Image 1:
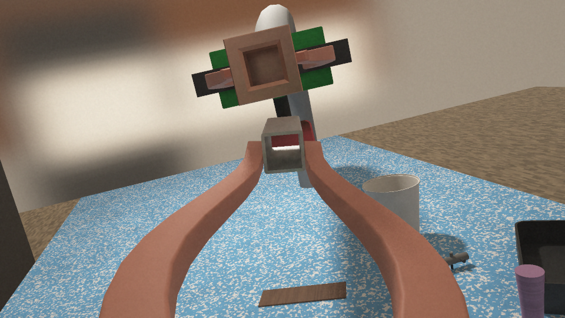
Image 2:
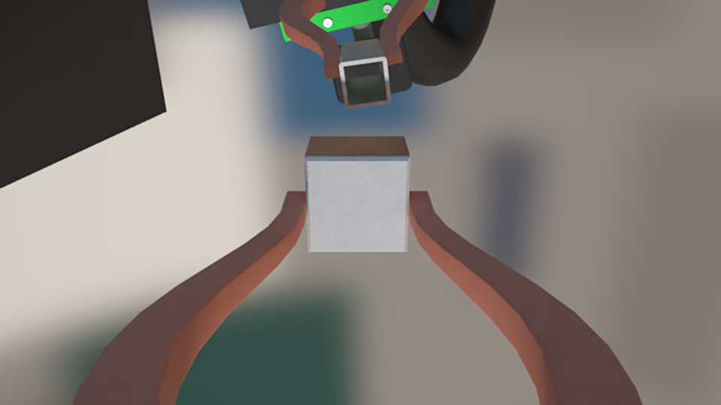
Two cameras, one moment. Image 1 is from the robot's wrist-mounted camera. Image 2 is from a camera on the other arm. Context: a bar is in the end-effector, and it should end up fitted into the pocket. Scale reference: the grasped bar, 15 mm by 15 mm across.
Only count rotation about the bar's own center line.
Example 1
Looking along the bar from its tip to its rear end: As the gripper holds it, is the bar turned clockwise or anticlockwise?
clockwise
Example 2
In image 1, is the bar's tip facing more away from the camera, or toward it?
away
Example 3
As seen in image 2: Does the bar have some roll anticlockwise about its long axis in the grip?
no
